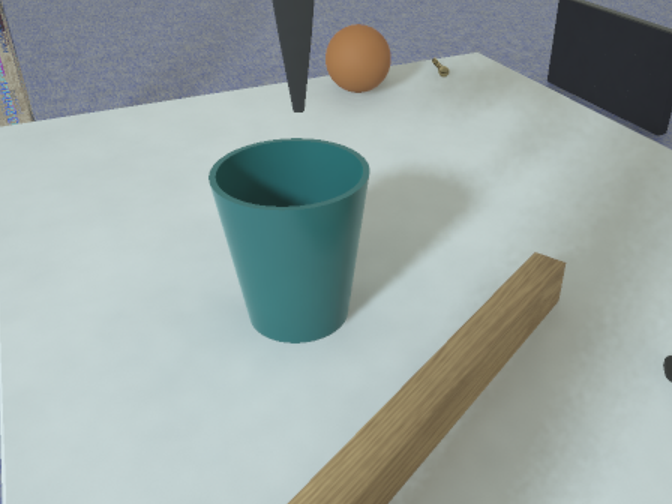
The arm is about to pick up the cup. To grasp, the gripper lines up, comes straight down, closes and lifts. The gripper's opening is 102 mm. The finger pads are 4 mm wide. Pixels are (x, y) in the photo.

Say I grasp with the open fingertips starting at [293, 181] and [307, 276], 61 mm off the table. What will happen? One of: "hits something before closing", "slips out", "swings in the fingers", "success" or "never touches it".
success
